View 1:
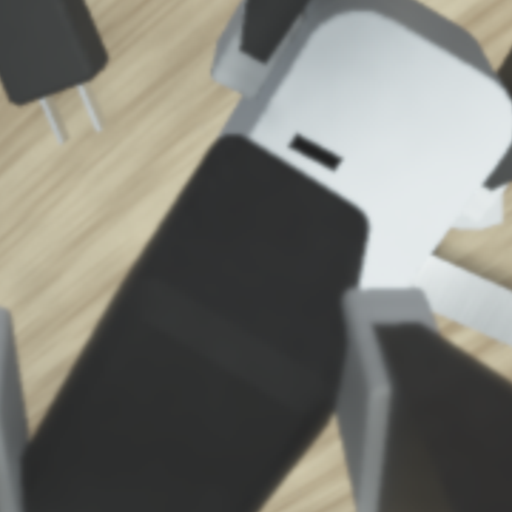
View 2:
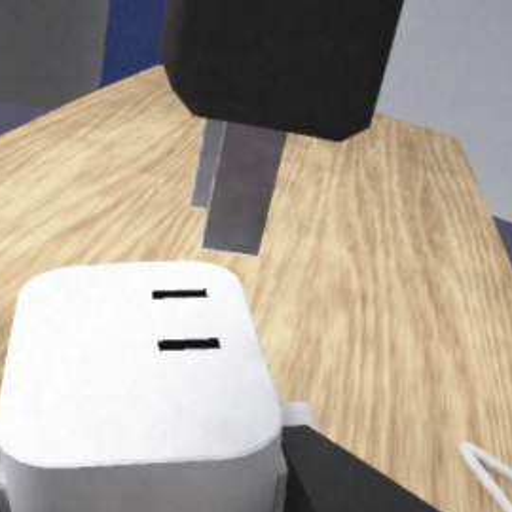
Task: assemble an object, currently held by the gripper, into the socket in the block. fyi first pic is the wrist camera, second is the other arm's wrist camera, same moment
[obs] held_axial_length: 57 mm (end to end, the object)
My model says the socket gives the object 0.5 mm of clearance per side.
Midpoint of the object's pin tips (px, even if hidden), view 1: [261, 215]
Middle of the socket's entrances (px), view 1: [291, 190]
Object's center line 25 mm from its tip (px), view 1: [223, 302]
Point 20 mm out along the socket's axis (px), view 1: [293, 262]
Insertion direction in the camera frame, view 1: [0.06, -0.62, 0.78]
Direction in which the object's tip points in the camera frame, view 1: [0.21, -0.55, 0.81]
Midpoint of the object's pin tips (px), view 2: [221, 229]
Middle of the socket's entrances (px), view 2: [184, 317]
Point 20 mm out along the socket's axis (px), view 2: [184, 165]
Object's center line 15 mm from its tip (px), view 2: [247, 108]
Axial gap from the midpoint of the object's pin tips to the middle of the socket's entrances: 11.8 mm
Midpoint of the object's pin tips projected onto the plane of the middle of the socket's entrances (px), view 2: [218, 316]
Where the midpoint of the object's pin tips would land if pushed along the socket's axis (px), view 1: [262, 176]
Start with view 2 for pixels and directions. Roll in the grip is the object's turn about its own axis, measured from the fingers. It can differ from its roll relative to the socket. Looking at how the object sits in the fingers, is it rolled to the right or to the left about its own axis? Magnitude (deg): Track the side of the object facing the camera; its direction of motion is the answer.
30.8° left
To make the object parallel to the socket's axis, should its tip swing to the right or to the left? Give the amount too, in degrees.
9.6° right
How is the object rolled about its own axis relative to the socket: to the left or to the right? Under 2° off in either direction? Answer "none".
none
